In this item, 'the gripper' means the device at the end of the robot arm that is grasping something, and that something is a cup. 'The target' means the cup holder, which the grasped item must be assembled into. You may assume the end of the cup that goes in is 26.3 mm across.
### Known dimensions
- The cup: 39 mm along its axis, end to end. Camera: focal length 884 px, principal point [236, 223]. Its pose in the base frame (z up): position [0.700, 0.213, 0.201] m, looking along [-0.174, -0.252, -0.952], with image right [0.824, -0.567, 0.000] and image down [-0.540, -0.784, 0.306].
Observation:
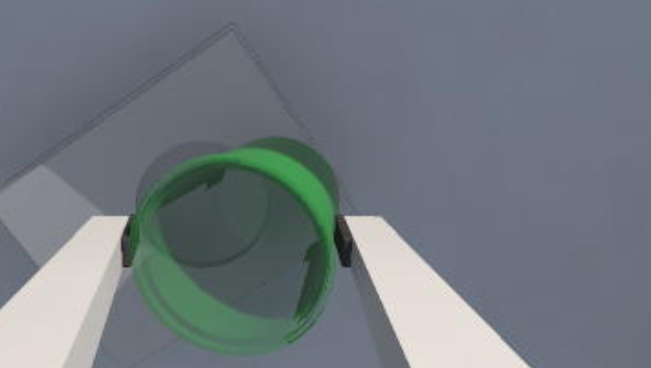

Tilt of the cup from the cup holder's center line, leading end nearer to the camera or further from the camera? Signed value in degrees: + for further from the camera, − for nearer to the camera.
0

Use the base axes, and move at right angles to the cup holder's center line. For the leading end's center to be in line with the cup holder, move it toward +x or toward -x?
-x

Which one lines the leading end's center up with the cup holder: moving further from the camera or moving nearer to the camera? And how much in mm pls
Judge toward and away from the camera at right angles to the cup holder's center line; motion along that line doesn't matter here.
Further, 2.9 mm

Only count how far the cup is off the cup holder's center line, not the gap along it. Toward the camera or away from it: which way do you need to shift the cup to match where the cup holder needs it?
Away

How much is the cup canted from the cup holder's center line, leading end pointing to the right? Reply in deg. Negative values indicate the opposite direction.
15

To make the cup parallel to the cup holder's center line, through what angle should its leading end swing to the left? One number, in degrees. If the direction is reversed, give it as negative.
15

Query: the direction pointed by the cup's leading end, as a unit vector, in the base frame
[0.21, -0.14, -0.97]

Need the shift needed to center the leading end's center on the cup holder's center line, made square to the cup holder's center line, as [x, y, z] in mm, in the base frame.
[-14.8, 6.5, 0.0]

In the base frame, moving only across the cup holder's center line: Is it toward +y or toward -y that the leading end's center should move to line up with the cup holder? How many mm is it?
+y, 6.5 mm

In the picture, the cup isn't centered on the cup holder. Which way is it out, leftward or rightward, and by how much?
Rightward, 15.9 mm
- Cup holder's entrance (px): [202, 205]
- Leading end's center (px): [277, 197]
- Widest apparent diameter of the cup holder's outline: 133 px
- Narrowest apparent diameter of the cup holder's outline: 126 px
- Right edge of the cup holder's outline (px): [268, 205]
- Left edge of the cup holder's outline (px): [135, 206]
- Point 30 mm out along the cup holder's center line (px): [196, 253]
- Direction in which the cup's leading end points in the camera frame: [0.26, -0.30, 0.92]
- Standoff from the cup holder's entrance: 4.3 mm
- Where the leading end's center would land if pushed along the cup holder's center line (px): [276, 192]
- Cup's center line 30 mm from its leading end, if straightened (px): [284, 245]
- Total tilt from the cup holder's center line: 15°
